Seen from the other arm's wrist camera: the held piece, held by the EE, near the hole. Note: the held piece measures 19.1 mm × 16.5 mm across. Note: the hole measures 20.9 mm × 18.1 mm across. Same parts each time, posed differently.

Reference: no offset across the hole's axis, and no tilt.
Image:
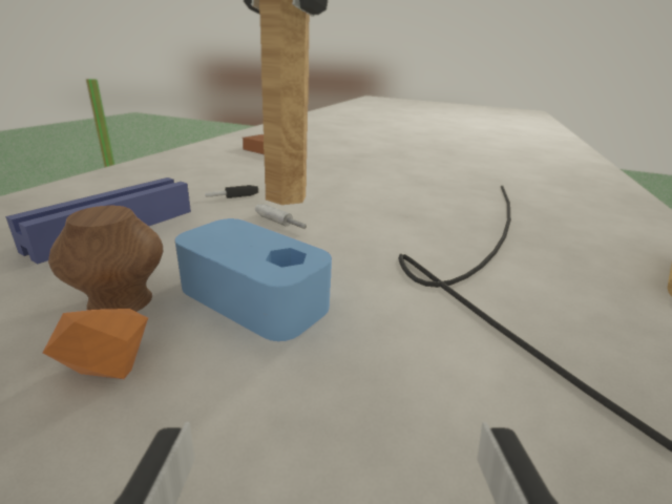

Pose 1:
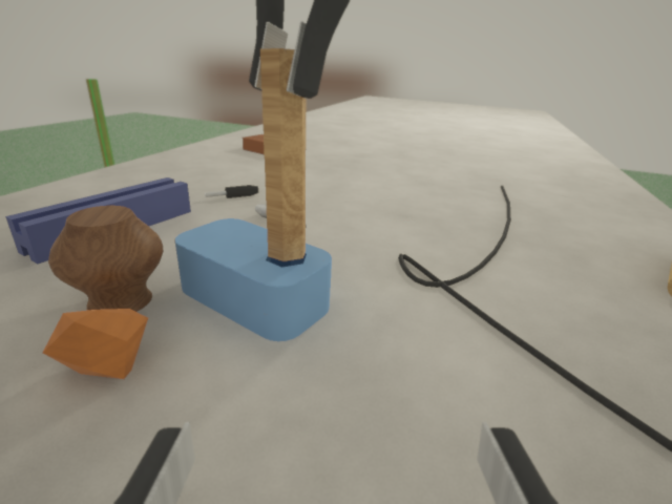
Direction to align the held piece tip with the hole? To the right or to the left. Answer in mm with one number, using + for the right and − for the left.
-0.4
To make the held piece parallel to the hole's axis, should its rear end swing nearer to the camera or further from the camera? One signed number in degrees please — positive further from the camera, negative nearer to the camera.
-5
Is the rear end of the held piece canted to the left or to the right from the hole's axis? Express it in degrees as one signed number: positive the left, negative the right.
+1
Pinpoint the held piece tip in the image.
[287, 253]
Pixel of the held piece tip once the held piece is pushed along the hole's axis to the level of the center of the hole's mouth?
[287, 256]

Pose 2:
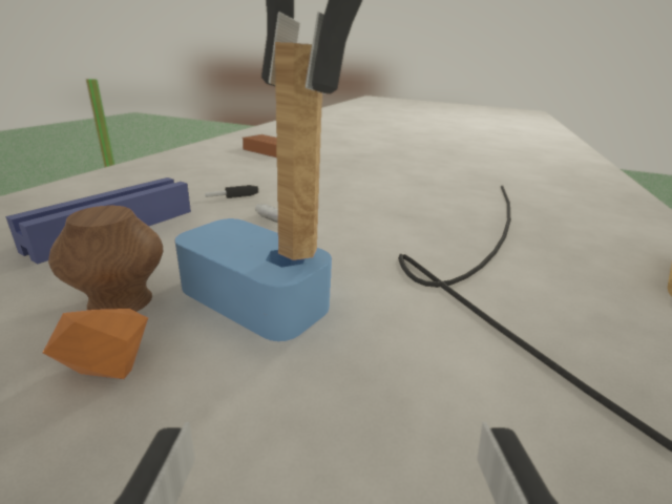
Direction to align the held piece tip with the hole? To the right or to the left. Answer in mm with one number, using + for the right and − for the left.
-5.5
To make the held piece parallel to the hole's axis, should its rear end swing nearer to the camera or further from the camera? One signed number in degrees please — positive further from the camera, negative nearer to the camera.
0
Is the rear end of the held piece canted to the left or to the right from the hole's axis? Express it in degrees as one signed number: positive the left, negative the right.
0
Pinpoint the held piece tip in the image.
[298, 250]
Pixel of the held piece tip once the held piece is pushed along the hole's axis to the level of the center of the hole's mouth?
[297, 258]

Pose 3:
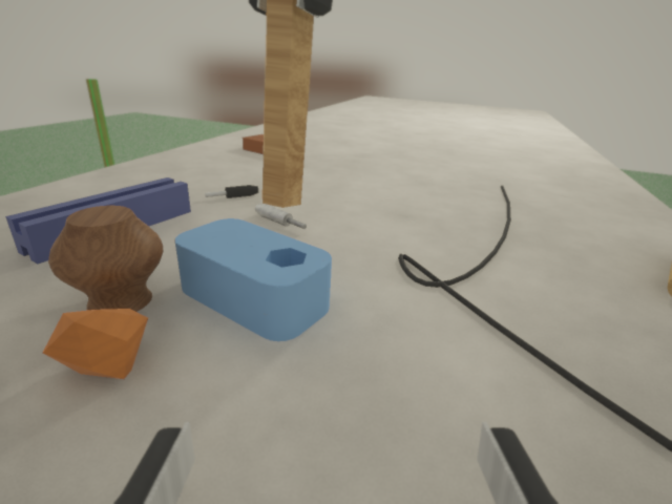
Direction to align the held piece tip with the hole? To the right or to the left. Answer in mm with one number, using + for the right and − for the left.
+2.1
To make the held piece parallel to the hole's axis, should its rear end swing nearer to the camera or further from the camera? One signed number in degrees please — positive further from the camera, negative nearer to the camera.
-1
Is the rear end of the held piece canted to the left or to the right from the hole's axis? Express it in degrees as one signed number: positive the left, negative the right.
-3
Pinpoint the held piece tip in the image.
[281, 200]
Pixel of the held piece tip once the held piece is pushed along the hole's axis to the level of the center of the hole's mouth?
[281, 259]

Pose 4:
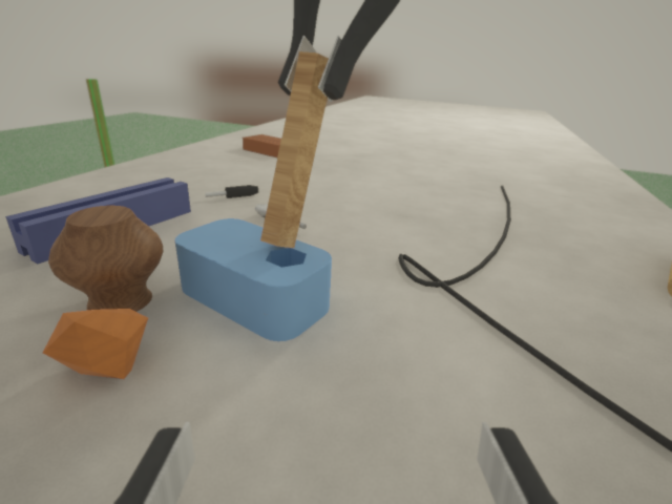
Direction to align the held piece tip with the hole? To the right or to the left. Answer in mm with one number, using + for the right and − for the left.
+4.1
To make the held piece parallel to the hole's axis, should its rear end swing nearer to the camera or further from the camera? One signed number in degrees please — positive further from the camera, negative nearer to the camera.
-17
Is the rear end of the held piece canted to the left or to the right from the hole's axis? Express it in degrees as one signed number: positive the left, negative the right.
-13
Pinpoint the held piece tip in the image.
[277, 243]
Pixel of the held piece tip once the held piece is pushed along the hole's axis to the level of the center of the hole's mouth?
[278, 251]

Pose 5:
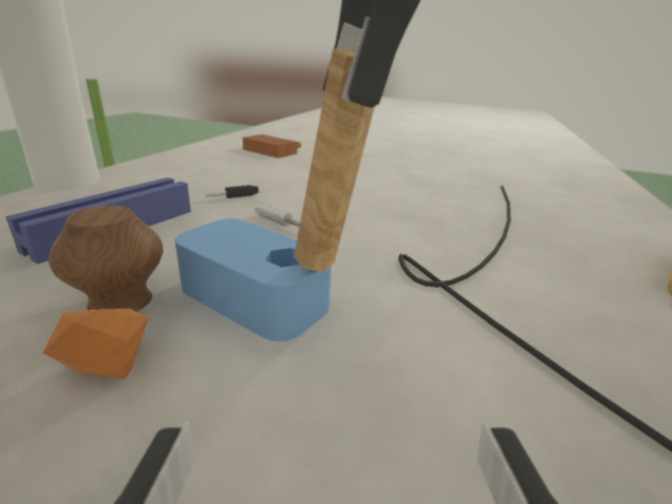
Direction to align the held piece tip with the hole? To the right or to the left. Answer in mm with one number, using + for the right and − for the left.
-13.0
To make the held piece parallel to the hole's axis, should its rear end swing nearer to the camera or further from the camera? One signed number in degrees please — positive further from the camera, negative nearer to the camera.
+7
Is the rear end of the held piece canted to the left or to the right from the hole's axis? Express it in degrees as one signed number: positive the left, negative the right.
-9
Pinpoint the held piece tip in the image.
[314, 259]
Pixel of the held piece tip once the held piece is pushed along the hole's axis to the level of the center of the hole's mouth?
[313, 265]

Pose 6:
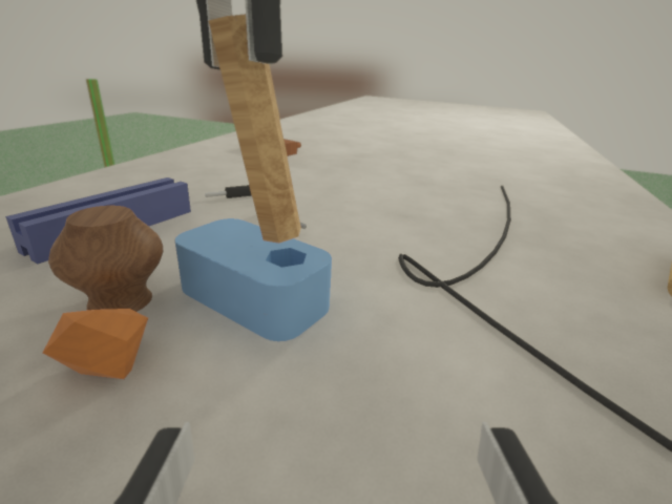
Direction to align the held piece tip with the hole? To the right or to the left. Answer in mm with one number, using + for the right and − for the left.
+1.8
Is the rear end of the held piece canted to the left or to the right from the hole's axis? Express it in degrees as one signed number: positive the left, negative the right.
+11
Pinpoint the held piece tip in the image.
[282, 234]
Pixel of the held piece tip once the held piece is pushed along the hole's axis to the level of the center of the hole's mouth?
[282, 258]

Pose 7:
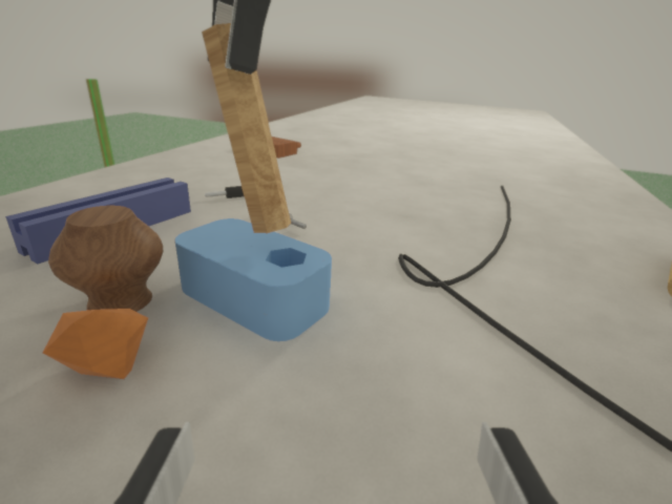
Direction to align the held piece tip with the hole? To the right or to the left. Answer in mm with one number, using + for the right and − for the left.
+6.4
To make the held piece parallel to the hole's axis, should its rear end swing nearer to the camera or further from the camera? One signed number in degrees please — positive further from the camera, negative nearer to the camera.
-10
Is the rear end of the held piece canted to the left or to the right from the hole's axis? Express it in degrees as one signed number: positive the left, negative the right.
+12
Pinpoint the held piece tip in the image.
[272, 227]
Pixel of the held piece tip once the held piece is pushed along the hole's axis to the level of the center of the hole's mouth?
[273, 248]
